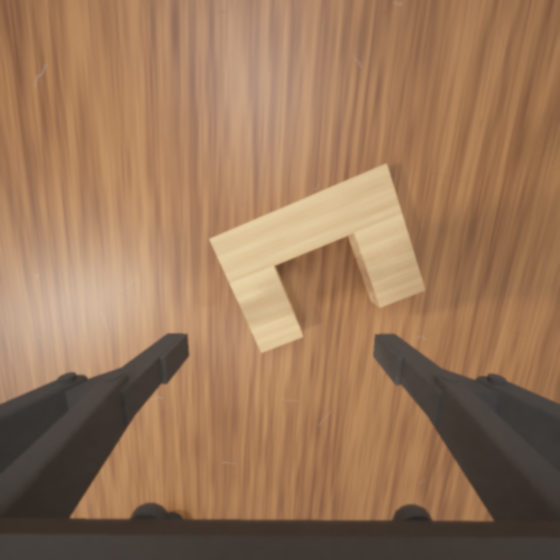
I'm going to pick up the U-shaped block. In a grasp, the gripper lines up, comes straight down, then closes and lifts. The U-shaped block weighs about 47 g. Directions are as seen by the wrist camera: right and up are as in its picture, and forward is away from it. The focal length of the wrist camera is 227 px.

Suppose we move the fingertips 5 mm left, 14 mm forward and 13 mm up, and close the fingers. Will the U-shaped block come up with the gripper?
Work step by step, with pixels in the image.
Open fingertips: (189, 315) and (353, 315)
Their height above the table: 20 mm
Way in: clear.
Between the pads: nothing. They close 6 mm short of it.
Answer: No
